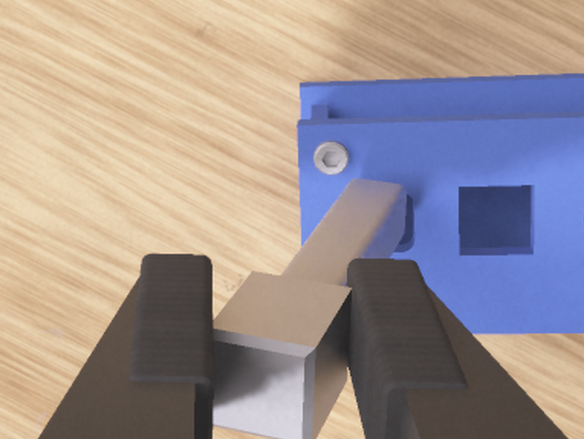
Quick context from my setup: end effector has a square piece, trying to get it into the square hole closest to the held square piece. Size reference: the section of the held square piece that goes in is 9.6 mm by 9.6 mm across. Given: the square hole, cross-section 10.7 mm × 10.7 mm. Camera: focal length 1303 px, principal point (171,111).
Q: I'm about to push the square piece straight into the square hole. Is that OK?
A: Not yet. Swing the square piece's rear end 16 degrees right, pivoting on its leading end. Turn it 4 degrees counterclockwise, as seen from its rear end. Shift the square piece 0.7 mm right and 5.6 mm farther from the camera. Then guide it straight in.
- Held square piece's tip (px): (376,208)
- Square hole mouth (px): (382,223)
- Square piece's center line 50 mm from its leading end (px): (284,349)
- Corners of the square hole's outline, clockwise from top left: (349,193), (414,192), (414,252), (351,253)
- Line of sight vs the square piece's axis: 25 degrees
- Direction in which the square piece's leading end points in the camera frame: [0.37, -0.29, 0.88]
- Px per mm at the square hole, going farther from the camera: 5.6
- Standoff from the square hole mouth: 8.2 mm
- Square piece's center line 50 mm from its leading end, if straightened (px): (391,346)
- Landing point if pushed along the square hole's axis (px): (374,192)
